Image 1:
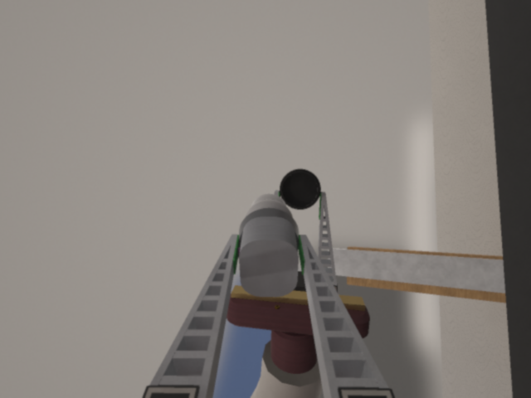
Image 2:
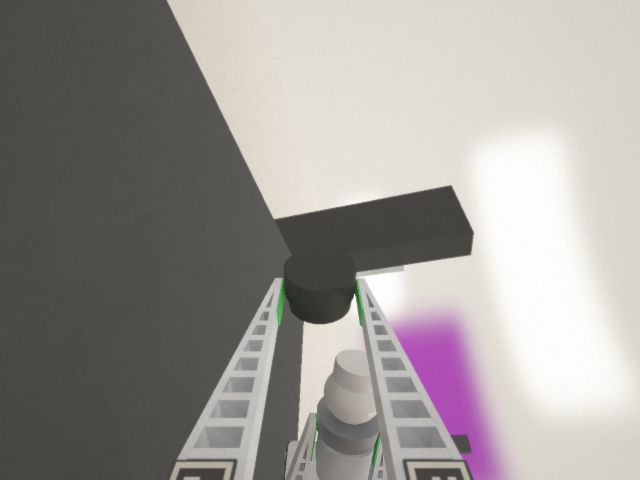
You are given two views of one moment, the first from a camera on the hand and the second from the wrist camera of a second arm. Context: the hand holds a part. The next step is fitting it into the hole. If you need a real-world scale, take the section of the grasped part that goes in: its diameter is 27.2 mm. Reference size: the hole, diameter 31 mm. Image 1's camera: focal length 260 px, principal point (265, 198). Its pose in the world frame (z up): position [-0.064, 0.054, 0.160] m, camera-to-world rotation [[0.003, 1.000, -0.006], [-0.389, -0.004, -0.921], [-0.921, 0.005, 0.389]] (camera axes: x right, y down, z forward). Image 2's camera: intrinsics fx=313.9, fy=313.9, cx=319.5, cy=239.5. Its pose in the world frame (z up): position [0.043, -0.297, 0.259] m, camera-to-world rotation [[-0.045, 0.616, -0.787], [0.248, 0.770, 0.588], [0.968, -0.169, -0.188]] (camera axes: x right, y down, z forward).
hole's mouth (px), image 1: (299, 190)
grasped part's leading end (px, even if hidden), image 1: (268, 209)
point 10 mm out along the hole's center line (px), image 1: (299, 190)
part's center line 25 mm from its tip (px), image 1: (268, 226)
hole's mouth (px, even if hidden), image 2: (320, 301)
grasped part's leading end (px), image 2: (358, 361)
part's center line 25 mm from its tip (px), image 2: (351, 399)
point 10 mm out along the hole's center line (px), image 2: (320, 314)
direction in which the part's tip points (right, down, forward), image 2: [0.14, -0.97, -0.20]
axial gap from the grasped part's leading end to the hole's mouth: 34.6 mm
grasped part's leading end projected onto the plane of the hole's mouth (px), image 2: (362, 318)
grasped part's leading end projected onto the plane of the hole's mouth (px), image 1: (274, 203)

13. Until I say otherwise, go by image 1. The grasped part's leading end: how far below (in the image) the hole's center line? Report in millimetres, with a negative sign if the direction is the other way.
+12.4

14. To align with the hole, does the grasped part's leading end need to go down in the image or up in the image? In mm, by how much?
12.4 mm up

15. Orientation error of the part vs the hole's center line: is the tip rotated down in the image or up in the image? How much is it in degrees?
20° up

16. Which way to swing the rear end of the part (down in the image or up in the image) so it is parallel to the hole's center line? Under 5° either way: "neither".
up

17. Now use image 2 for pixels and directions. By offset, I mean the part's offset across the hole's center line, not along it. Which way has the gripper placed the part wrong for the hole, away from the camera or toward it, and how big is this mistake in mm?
Toward the camera, 11.0 mm.

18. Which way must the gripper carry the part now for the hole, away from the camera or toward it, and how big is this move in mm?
Away from the camera, 11.0 mm.
